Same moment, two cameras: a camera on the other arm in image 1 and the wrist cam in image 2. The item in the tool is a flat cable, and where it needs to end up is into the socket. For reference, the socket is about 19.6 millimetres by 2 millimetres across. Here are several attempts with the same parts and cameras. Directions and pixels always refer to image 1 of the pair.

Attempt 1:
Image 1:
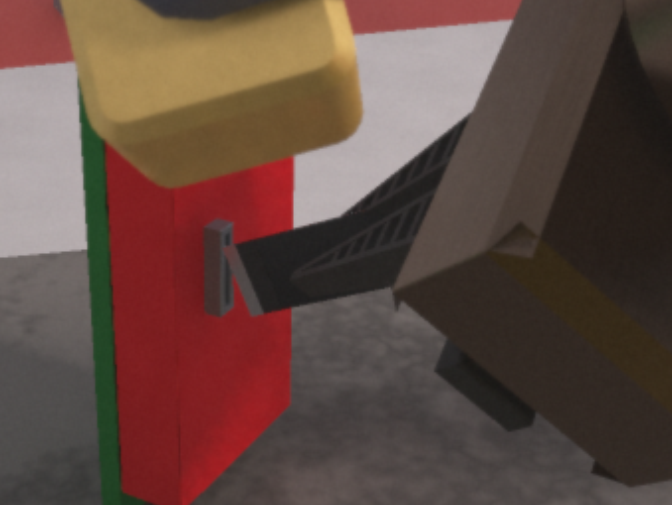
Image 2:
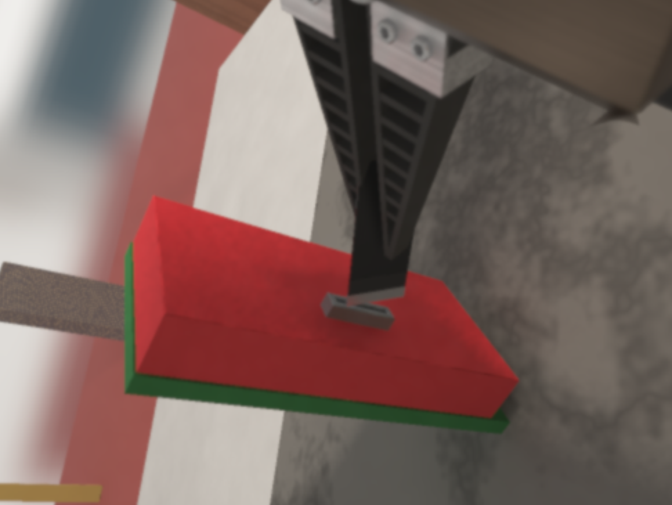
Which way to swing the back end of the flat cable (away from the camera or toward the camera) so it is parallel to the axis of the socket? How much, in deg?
16° away
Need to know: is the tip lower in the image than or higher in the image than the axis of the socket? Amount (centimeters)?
0.20 cm lower
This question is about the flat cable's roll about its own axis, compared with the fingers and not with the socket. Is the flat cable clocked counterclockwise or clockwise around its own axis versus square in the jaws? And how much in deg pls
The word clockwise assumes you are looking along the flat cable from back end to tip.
25° clockwise
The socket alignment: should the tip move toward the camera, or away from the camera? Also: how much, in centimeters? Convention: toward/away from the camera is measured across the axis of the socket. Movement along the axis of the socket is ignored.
0.36 cm away

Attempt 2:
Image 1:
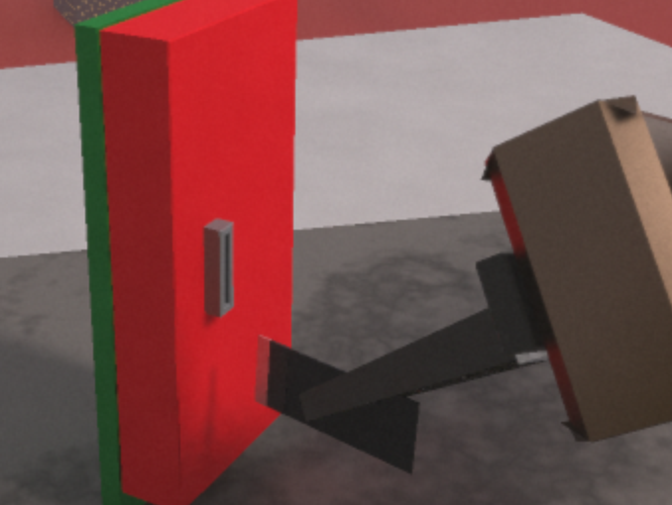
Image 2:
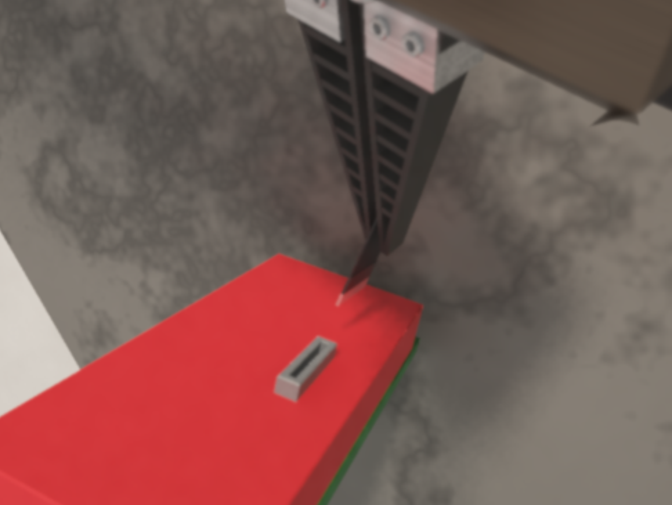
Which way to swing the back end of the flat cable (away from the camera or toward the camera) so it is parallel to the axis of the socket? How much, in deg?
10° away
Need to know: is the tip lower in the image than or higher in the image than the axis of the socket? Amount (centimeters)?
2.15 cm lower
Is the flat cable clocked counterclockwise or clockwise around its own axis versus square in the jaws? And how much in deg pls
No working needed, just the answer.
15° counterclockwise
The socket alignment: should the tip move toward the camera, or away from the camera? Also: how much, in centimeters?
1.36 cm toward
